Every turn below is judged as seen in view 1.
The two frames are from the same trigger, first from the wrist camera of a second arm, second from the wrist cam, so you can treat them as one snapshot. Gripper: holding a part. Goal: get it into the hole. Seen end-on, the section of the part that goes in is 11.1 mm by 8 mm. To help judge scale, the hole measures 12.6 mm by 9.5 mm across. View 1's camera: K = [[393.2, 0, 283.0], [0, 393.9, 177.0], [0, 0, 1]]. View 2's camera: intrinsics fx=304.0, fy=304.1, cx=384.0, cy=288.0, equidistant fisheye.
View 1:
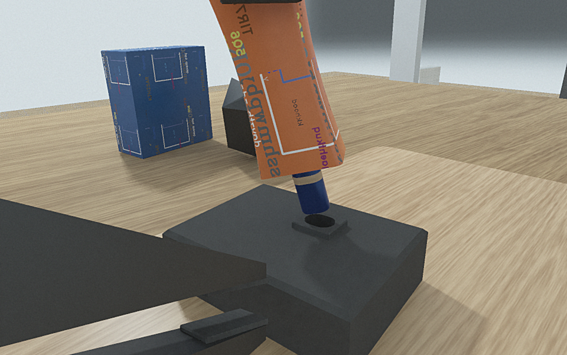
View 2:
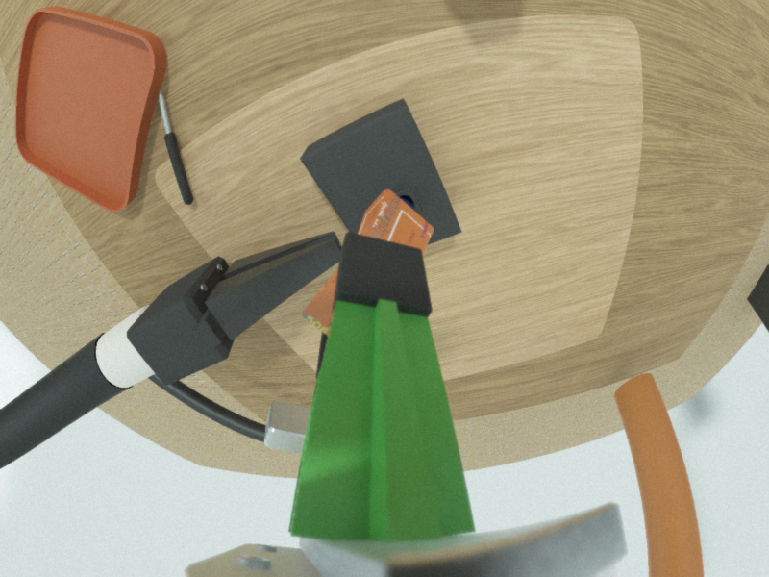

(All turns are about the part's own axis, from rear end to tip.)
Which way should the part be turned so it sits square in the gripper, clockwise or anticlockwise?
anticlockwise
